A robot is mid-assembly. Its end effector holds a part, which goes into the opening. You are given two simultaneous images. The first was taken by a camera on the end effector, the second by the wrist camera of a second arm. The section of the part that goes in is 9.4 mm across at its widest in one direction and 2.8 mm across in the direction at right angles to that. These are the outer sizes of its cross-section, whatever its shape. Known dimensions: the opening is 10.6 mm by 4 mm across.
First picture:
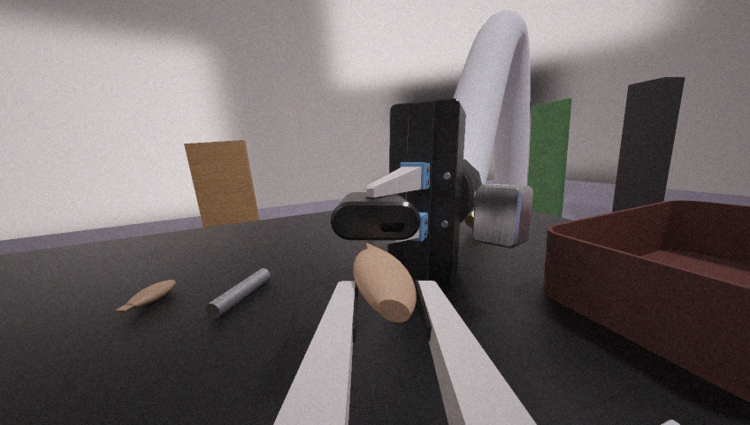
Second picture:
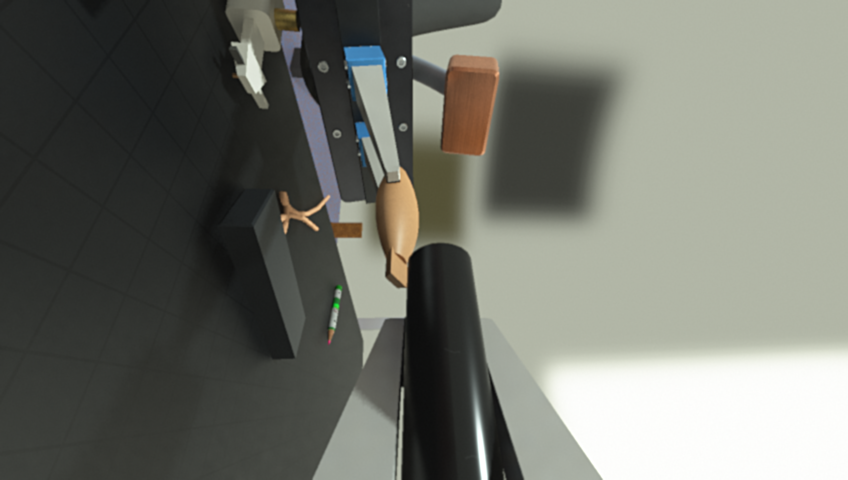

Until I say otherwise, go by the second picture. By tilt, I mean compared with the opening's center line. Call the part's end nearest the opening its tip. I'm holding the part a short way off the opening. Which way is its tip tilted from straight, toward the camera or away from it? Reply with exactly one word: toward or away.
away

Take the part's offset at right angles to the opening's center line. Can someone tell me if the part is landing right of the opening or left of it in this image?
It's landing left of it.

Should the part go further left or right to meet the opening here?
right

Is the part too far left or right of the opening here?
left

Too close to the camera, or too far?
Too far.

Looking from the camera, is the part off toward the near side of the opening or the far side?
Far side

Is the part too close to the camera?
No.
